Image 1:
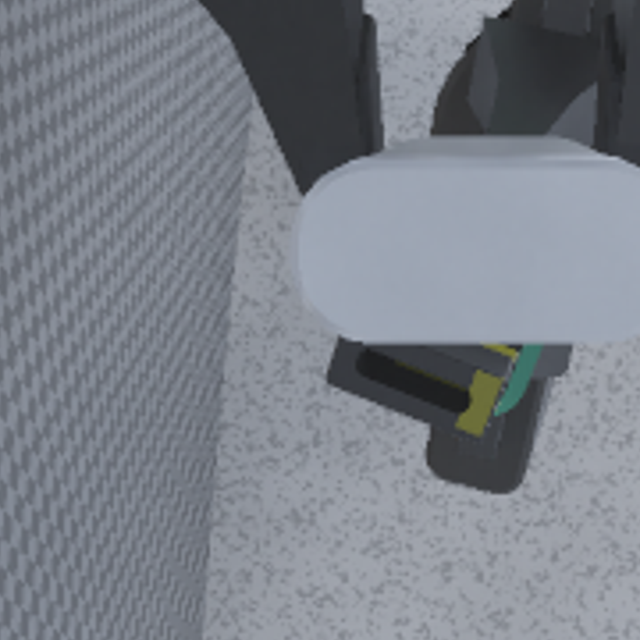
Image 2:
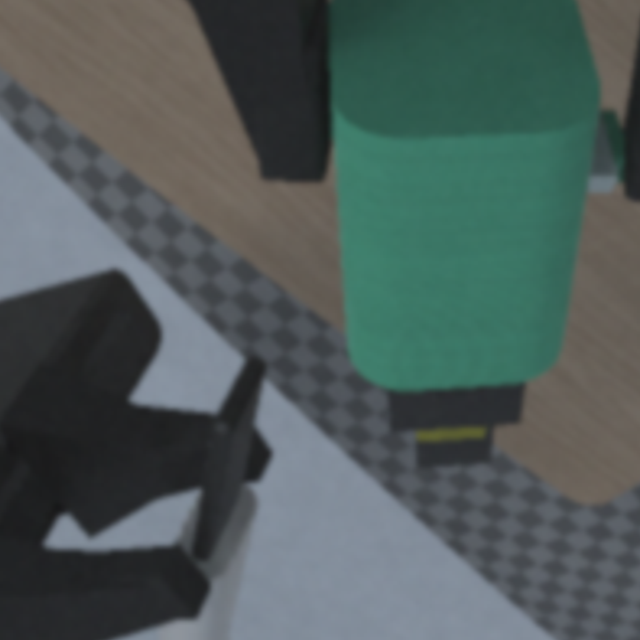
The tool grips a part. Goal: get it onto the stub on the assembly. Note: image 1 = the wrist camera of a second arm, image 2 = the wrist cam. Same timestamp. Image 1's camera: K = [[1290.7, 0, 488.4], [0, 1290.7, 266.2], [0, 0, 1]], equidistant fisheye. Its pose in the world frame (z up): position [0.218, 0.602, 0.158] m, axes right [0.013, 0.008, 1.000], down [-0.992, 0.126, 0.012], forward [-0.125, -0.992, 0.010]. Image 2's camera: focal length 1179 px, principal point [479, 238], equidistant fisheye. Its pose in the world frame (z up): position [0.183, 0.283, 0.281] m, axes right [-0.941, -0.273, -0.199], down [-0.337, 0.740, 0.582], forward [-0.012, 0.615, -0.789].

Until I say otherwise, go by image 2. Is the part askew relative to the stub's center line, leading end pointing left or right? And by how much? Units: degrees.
12° right
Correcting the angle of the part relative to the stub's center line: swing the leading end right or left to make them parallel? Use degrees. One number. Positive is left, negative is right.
12
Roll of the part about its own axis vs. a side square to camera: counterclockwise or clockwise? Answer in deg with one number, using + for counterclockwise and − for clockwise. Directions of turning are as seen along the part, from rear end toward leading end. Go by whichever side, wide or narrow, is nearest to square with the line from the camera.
7
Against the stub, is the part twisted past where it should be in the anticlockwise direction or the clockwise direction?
anticlockwise
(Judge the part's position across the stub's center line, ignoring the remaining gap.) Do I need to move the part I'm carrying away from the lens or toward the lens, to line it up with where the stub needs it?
I need to move it toward the lens.
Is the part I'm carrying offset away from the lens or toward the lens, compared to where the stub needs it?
It's offset away from the lens.
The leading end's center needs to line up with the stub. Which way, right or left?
left
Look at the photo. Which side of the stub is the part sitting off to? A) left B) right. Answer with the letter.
B
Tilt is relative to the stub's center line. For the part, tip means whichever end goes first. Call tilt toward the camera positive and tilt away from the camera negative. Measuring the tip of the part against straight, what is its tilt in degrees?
-9°
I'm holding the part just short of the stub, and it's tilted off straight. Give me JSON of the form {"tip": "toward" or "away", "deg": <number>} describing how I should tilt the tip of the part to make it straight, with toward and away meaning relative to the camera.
{"tip": "toward", "deg": 9}
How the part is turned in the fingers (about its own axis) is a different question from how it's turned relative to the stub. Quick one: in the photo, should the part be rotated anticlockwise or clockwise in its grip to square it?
It should be rotated clockwise in its grip.
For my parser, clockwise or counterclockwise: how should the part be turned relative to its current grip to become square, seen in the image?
clockwise
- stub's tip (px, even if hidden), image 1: [488, 170]
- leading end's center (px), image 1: [413, 381]
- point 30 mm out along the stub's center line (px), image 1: [488, 160]
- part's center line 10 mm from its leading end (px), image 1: [428, 355]
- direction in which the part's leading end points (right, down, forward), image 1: [-0.18, 0.31, -0.93]
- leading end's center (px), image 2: [446, 400]
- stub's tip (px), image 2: [241, 389]
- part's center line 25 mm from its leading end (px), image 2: [450, 300]
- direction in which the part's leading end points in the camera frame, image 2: [-0.04, 0.67, 0.74]
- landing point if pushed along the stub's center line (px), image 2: [442, 410]
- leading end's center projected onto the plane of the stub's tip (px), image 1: [412, 385]
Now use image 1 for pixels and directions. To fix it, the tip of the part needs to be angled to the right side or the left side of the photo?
It needs to be angled to the right side.
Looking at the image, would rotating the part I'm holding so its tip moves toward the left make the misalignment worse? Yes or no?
Yes
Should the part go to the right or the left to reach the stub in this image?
The right
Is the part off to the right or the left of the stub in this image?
The left
